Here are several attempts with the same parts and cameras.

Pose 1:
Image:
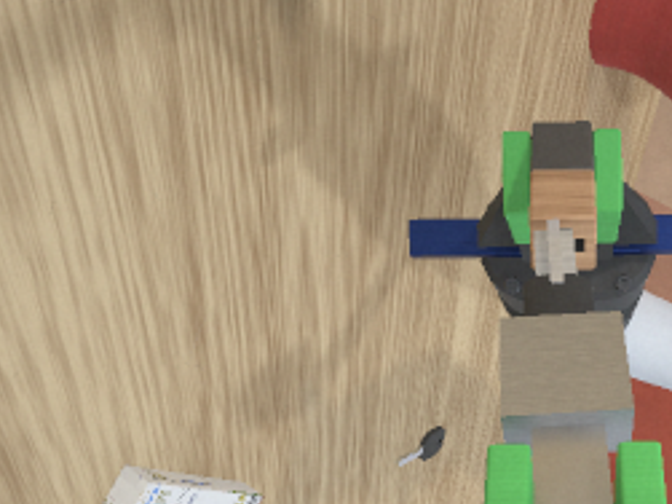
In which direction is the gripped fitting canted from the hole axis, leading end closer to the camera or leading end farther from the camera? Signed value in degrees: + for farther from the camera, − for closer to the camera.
-2
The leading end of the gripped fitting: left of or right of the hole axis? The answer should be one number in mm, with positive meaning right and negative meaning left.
-2.0

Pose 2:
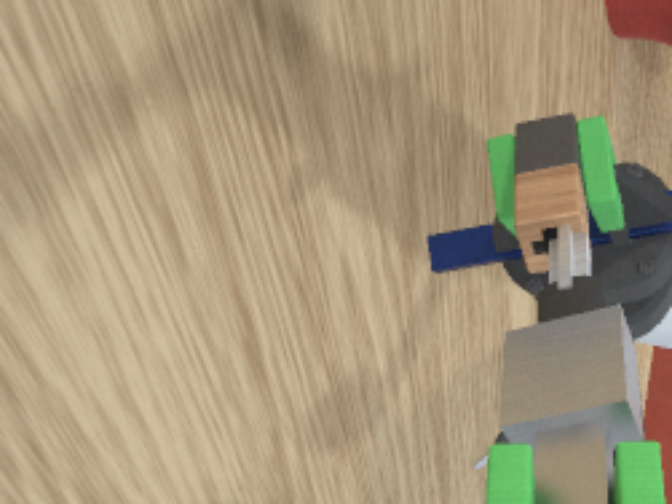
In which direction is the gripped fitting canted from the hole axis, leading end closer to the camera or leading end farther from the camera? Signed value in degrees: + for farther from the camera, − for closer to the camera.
1
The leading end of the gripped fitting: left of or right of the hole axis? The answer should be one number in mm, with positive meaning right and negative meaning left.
3.2

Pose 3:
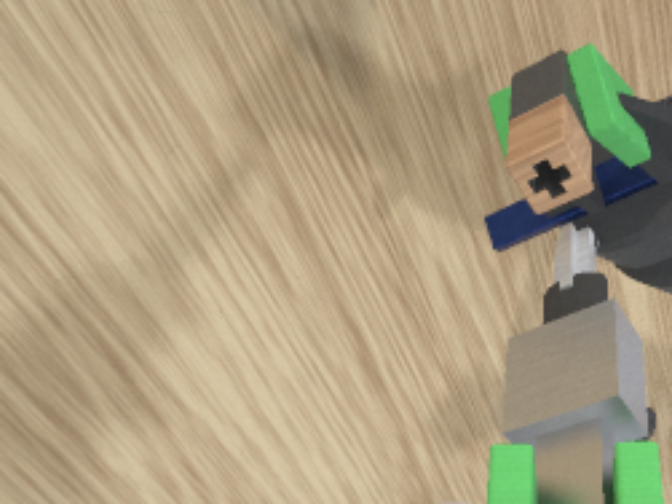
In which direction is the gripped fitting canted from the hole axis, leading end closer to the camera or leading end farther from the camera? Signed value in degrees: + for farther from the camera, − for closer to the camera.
0
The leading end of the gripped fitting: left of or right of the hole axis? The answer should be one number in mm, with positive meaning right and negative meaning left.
5.1

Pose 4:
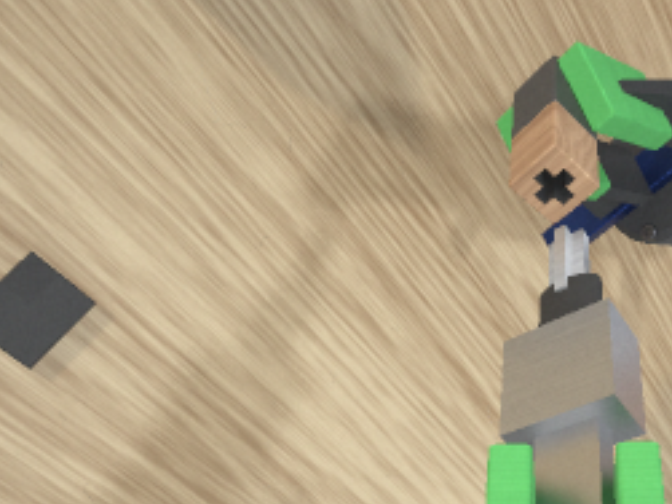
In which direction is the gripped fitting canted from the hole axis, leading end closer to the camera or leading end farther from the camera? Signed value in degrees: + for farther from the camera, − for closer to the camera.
0
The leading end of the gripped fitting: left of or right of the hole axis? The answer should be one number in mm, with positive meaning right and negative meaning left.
2.8

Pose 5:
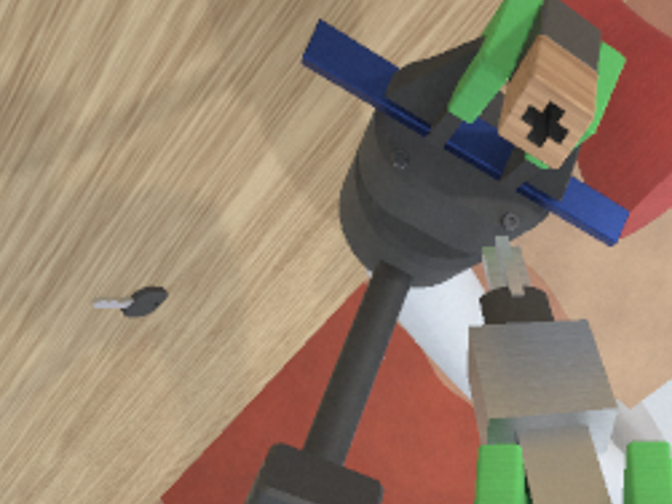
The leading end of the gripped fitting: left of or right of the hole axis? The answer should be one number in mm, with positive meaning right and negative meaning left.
-4.4

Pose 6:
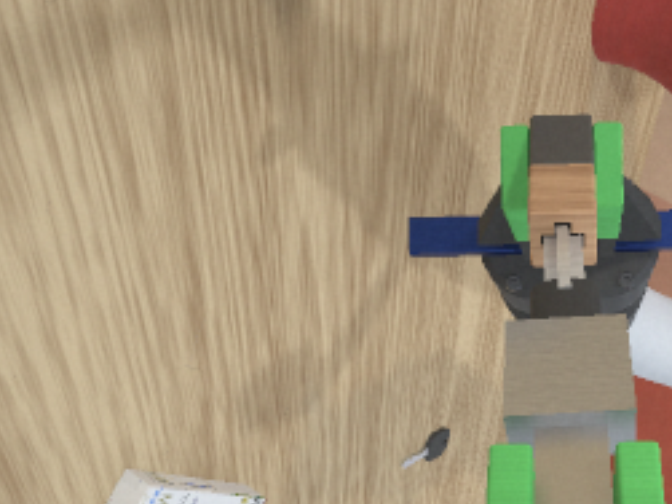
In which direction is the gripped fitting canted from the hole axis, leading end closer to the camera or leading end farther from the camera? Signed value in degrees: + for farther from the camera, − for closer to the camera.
0
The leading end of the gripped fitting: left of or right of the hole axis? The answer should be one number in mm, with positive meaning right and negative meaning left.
0.0
